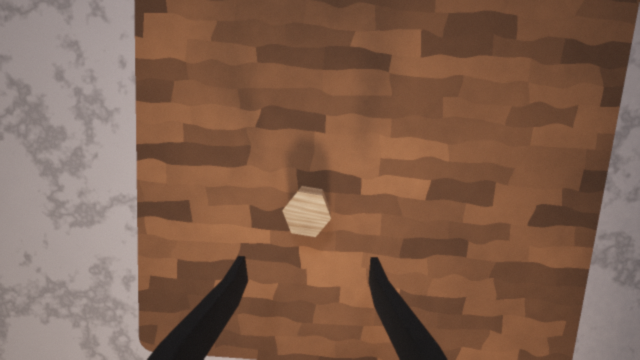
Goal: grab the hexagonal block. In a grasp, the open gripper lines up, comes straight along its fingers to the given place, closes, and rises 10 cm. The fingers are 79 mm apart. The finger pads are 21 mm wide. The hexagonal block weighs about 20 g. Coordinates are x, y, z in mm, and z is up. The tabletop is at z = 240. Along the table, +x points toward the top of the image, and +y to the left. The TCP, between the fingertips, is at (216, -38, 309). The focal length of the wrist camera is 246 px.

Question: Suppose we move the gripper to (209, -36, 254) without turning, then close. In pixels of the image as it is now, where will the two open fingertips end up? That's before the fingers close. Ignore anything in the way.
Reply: (264, 247) and (354, 247)

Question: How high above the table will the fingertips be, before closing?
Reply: 14 mm

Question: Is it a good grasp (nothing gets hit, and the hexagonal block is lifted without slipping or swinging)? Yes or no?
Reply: No

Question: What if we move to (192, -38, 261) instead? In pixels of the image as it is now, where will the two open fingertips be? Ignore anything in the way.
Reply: (265, 269) and (358, 270)

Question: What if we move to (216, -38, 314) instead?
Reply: (244, 272) and (370, 273)

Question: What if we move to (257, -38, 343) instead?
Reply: (223, 221) and (383, 221)
